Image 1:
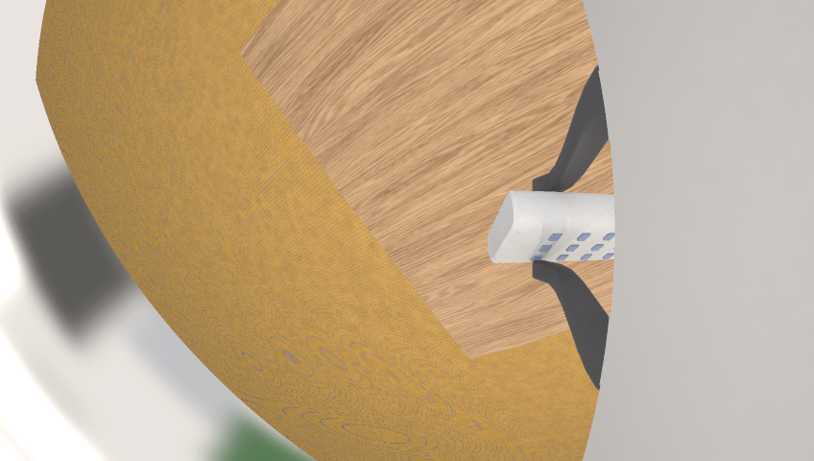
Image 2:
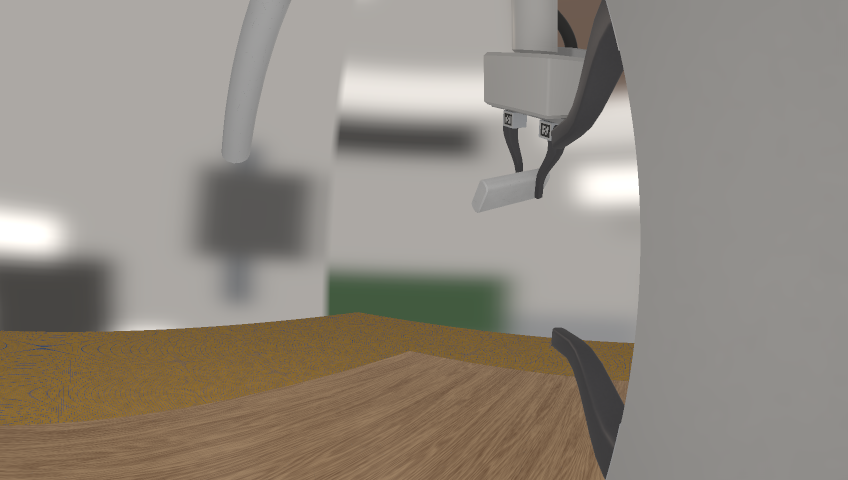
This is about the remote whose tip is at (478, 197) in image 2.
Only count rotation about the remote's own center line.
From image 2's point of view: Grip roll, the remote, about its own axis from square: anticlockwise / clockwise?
clockwise

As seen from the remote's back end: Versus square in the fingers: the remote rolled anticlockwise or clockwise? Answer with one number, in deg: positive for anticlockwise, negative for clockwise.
27

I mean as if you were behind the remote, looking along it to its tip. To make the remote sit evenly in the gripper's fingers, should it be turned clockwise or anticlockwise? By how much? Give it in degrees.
27 deg clockwise

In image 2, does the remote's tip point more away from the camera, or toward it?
toward

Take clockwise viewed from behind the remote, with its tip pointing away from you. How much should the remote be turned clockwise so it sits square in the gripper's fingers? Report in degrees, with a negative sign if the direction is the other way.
27
